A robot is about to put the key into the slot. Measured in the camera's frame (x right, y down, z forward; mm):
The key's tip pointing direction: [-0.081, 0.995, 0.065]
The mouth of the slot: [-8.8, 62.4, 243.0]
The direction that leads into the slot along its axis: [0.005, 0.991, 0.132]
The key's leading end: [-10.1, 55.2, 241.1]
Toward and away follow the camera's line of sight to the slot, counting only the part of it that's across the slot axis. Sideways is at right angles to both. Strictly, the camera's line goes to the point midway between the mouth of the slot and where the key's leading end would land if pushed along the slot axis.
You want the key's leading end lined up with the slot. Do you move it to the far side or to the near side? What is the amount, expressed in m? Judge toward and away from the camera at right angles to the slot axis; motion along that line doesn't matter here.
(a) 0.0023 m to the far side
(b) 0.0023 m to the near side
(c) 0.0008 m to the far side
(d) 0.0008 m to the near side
c

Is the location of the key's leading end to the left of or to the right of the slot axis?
left

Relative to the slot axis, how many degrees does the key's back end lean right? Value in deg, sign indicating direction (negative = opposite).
5

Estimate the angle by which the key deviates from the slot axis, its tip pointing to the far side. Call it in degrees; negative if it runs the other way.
-4
